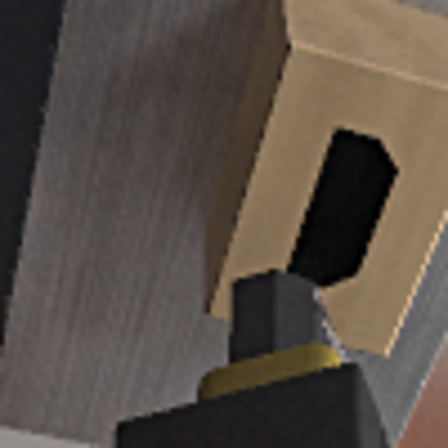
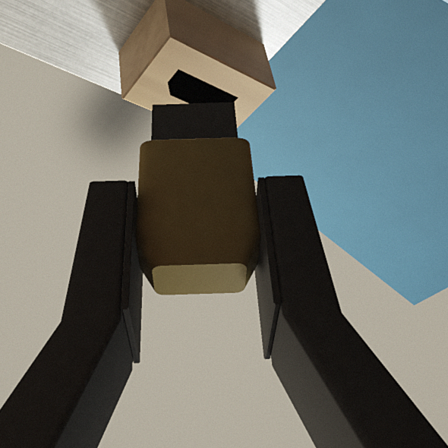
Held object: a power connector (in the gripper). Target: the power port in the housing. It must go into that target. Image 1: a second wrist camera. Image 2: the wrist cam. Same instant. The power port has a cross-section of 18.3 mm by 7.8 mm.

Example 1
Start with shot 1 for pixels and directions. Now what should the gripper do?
Tilt the power connector's tail end 3° right and 6° to the near side, pivoting on its tip. Roll it 36° clockwise, as seen from its tail end. Move the power connector 6.1 mm right and 4.5 mm to the near side. Then guide it straight in.
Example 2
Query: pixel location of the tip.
(297, 337)
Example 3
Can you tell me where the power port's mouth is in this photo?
(342, 215)
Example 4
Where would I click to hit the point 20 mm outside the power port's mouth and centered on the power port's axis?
(360, 327)
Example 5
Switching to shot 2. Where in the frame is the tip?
(193, 115)
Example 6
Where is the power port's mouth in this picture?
(200, 94)
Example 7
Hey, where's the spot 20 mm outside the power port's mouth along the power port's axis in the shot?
(210, 155)
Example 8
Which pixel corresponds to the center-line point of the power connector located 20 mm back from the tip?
(196, 181)
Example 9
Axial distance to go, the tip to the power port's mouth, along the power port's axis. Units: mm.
14.0 mm
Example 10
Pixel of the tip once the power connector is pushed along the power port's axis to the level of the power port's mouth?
(186, 73)
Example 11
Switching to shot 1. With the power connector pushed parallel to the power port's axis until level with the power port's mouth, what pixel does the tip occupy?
(290, 260)
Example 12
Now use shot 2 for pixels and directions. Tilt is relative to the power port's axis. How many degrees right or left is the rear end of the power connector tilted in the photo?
5° left.
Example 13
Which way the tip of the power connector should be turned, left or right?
It should be turned to the left.
